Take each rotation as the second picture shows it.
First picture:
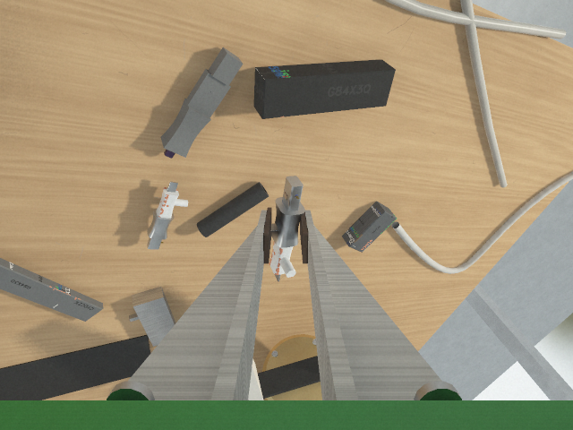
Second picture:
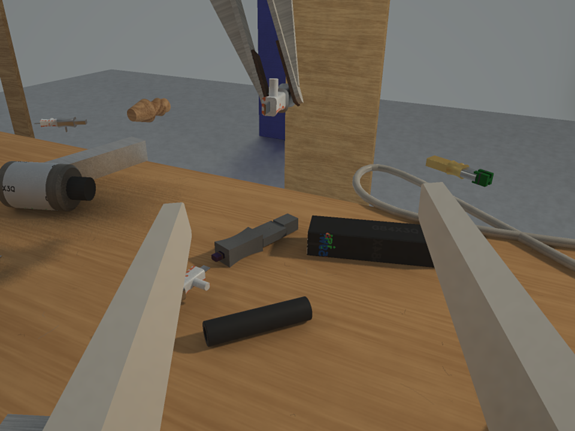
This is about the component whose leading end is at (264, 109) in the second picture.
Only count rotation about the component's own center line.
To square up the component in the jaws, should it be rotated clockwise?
no

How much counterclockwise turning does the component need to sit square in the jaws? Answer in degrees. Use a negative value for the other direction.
21

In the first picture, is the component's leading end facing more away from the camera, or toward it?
away

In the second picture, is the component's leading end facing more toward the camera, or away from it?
toward
